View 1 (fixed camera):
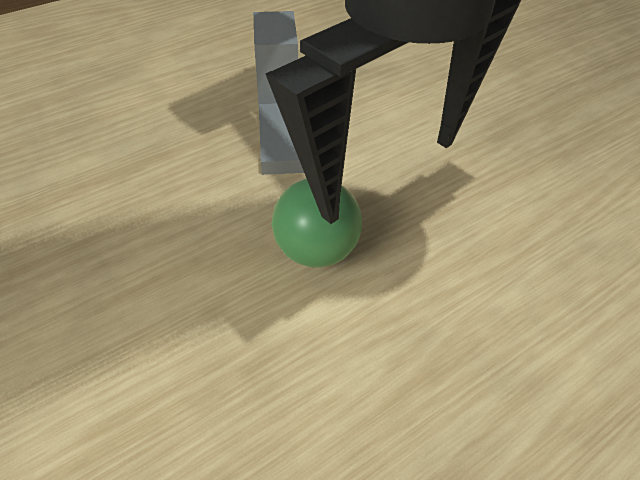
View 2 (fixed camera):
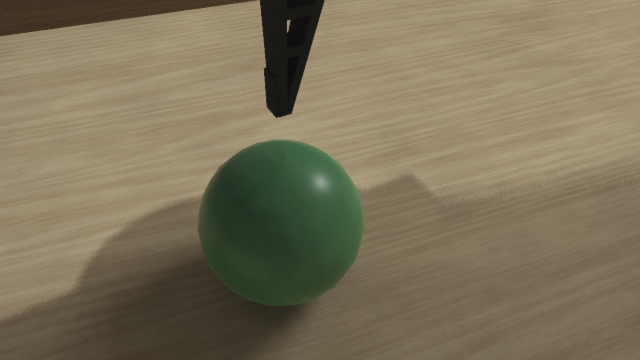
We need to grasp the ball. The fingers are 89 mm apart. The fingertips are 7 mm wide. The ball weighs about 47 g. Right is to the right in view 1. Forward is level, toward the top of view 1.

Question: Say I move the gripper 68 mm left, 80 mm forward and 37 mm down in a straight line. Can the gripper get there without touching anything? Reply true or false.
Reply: false
